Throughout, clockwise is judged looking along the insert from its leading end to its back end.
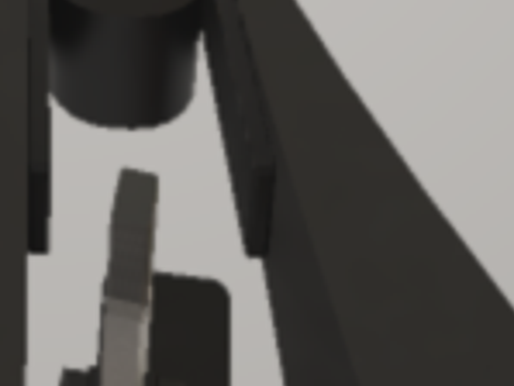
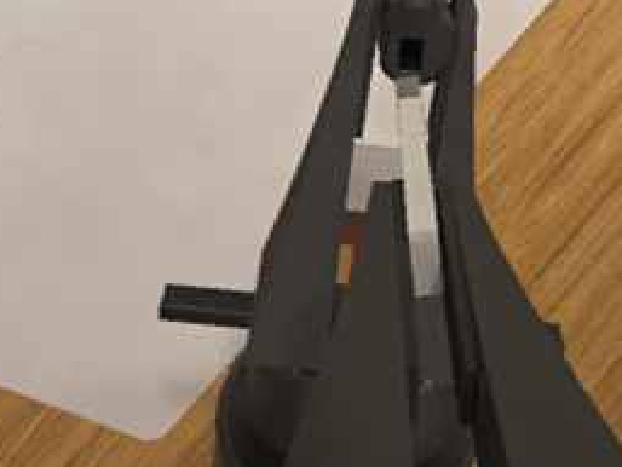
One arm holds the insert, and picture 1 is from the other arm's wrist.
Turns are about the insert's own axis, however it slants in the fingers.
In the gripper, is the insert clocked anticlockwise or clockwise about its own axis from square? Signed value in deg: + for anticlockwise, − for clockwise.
-7

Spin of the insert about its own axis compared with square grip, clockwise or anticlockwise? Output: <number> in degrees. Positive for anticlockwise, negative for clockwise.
-7
